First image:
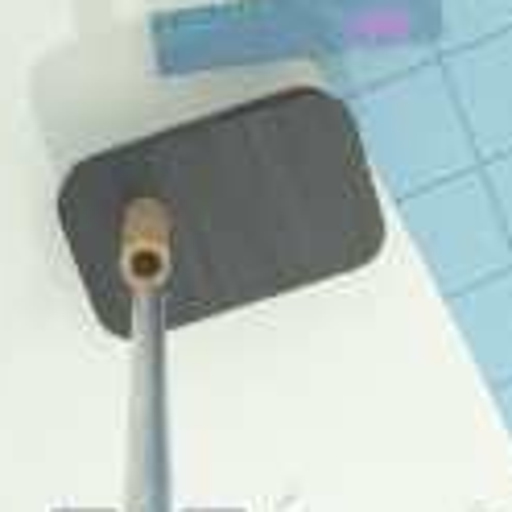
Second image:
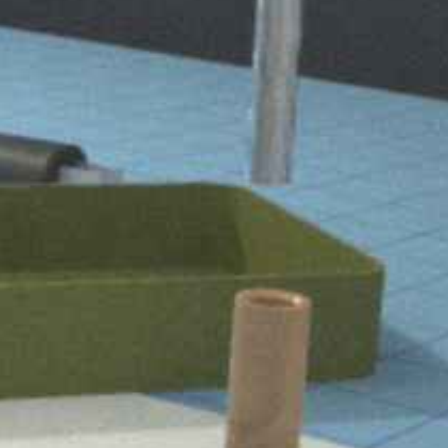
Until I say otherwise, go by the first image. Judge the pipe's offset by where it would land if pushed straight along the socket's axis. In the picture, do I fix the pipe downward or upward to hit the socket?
Fix it upward in the picture.

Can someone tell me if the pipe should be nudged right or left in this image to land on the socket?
It should be nudged left.

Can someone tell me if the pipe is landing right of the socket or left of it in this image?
It's landing right of it.

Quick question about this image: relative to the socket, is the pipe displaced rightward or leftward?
It's displaced rightward.
